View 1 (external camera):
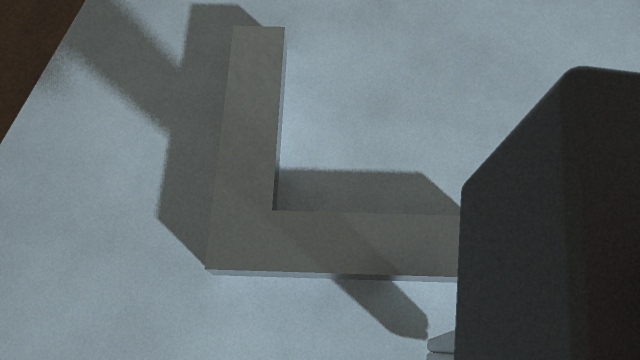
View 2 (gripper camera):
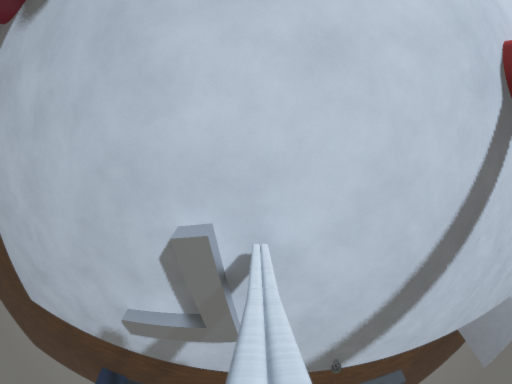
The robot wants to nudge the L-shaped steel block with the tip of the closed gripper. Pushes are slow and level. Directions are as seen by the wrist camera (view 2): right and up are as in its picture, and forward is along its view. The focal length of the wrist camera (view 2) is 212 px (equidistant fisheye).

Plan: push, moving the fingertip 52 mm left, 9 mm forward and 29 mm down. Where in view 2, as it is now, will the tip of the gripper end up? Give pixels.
[191, 282]

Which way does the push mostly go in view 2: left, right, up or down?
left

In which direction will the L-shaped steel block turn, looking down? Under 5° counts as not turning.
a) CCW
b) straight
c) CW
a

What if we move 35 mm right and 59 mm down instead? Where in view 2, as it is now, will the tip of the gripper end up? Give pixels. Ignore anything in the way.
[304, 321]

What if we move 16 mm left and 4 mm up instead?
[236, 247]

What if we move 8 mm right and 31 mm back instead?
[276, 268]
